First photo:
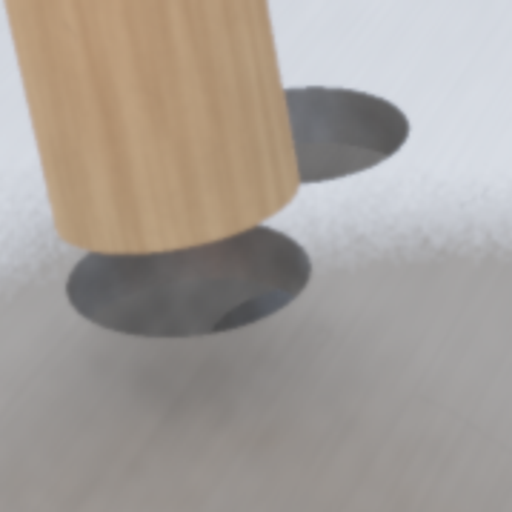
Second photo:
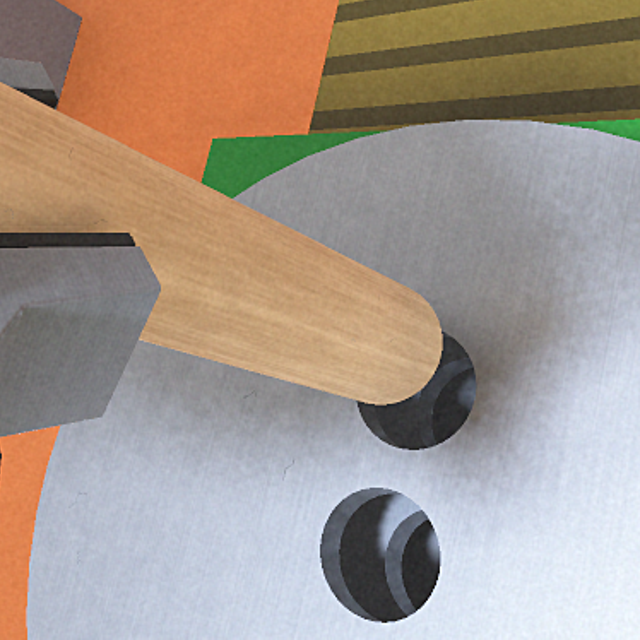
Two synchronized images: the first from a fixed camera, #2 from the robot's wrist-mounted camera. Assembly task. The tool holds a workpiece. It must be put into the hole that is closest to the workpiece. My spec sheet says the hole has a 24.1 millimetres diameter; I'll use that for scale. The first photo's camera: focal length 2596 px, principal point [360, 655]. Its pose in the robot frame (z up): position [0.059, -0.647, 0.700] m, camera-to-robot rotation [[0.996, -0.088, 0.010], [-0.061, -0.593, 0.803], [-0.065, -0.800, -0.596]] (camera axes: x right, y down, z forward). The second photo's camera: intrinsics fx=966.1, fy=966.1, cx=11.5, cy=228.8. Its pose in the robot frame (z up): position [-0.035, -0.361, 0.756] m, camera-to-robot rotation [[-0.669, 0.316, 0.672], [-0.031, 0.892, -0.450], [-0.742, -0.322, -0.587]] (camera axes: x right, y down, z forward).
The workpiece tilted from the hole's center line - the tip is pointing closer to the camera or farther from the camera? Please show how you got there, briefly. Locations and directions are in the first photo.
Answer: Tip at [177, 203]
10 mm back along its center line: [156, 101]
If it were straight, that would be at [165, 104]
The difference has a component of 5.4 px farther from the camera
At about 4.6 px/mm, that's 5.4 / 4.6 = 1.2 mm
Its tail end leans asin(1.2 / 10) = 7° that way, so its tip points closer to the camera
So: Closer

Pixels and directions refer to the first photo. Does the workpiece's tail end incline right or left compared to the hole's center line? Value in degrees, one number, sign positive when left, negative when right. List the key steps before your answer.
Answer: Tip at [177, 203]
10 mm back along its center line: [156, 101]
If it were straight, that would be at [165, 104]
The difference has a component of 8.5 px left
At about 10.95 px/mm, that's 8.5 / 10.95 = 0.8 mm
Its tail end leans asin(0.8 / 10) = 5° that way, so its tip points right
So: 5

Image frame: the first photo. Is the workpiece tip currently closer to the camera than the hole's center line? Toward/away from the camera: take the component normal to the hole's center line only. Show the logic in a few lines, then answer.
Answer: The first photo: tip at [177, 203], hole at [188, 276]
The second photo: tip at [379, 342], hole at [413, 386]
Let g be the gap along the axis, d the offset away from the first photo's camera, and s the offset to the right in the first photo
s ≈ -0.3 mm
In the first photo it looks 6.7 mm out along the axis: 0.88 g + 0.47 d = 6.7
In the second photo it looks 8.5 mm out along the axis: 0.5 g - 0.54 d + 0.68 s = 8.5
Solving: g = 10.9 mm, d = -6.1 mm
So: Yes
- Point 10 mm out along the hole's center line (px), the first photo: [177, 183]
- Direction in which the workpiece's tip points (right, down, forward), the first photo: [0.15, 0.85, 0.50]
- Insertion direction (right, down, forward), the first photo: [0.06, 0.80, 0.60]
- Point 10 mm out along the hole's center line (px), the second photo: [386, 374]
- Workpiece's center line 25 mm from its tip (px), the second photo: [317, 318]
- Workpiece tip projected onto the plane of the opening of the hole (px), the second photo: [408, 356]
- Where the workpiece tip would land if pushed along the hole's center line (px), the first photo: [189, 306]

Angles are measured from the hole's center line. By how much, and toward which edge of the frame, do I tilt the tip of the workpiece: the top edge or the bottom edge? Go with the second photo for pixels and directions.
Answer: 2° toward the bottom edge

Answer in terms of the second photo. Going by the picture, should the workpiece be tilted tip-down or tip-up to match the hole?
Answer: tip-down
